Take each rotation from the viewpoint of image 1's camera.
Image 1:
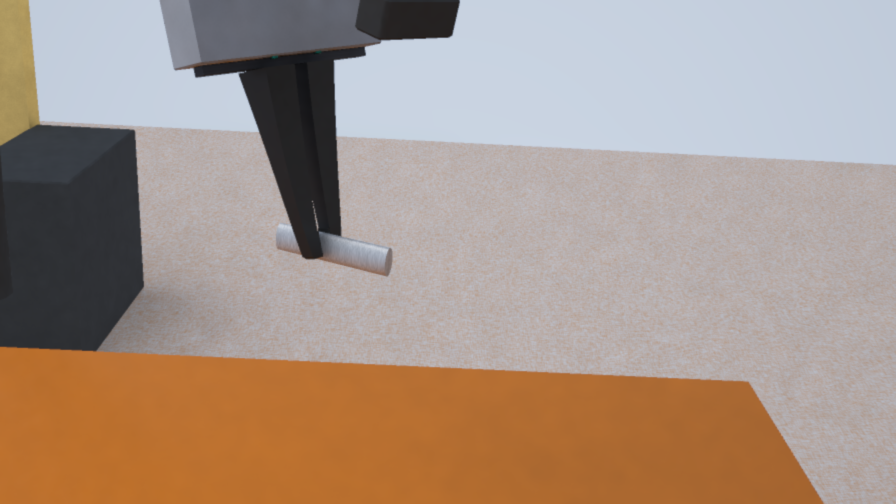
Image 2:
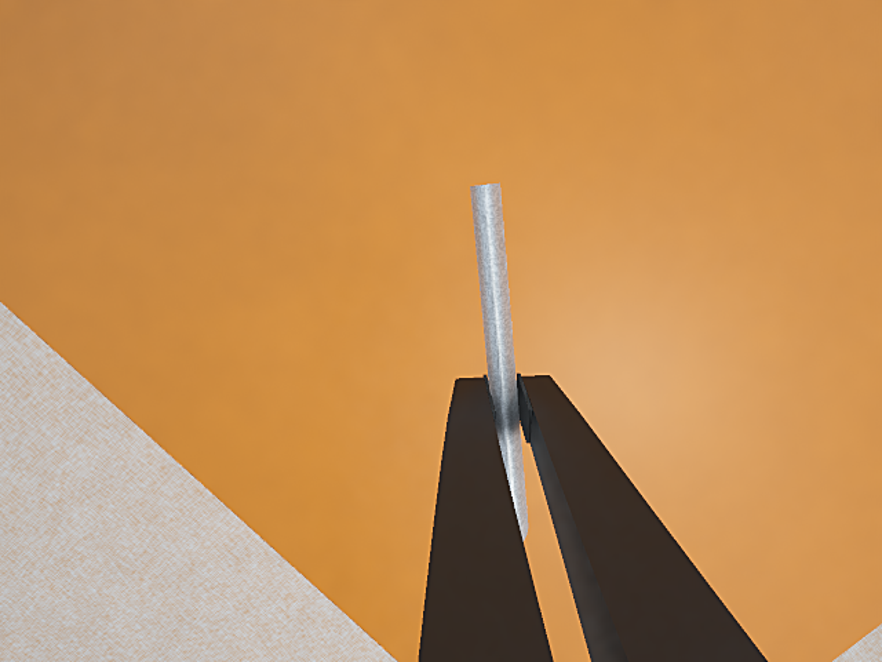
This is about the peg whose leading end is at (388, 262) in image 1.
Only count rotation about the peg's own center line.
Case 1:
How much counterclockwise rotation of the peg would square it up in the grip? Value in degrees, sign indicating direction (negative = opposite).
11
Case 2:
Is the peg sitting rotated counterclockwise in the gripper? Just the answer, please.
no
